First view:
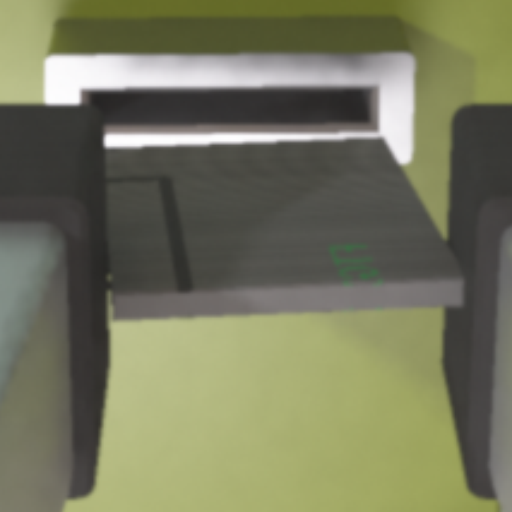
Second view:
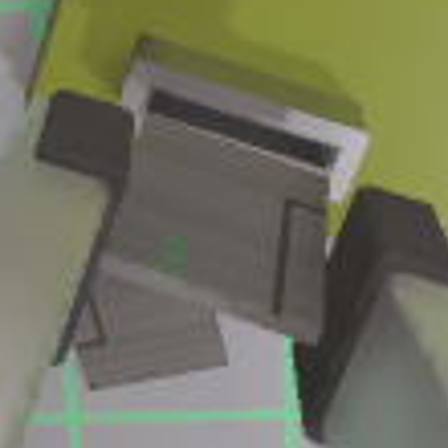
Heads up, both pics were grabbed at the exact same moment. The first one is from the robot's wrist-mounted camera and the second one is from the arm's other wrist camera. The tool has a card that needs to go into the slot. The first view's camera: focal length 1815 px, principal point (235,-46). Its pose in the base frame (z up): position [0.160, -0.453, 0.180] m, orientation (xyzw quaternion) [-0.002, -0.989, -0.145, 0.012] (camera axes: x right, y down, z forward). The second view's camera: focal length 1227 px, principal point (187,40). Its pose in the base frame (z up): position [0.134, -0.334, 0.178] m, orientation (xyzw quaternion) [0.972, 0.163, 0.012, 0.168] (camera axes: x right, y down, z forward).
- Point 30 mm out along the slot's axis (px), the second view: (242,243)
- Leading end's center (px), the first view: (242,152)
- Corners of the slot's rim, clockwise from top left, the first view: (87,94), (372,91), (371,126), (87,129)

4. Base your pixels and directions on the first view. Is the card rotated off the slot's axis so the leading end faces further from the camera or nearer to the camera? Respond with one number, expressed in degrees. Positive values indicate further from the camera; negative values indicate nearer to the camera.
+5

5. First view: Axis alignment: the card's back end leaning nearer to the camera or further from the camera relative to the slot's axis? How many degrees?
5 deg nearer

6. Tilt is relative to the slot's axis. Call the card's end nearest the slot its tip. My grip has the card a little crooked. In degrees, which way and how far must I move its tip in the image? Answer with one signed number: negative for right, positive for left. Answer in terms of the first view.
-5°

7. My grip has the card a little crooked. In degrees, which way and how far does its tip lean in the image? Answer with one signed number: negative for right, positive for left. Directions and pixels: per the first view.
5°
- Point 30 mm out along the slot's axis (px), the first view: (238,263)
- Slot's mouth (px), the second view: (240,131)
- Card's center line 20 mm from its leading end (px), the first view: (270,236)

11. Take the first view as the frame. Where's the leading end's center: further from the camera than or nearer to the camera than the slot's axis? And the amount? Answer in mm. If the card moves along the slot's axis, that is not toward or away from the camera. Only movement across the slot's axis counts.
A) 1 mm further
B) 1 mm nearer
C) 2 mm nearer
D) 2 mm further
A
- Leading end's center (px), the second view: (235,151)
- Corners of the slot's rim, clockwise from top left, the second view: (152,90), (335,150), (326,172), (144,113)
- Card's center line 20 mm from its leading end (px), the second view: (218,236)
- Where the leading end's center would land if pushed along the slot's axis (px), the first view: (240,116)

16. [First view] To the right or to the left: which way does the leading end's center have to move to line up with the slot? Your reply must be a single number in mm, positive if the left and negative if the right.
+1

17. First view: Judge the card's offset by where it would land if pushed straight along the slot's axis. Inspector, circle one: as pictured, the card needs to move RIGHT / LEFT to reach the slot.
Left
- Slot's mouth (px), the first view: (230,110)
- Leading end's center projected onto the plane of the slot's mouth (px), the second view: (235,125)
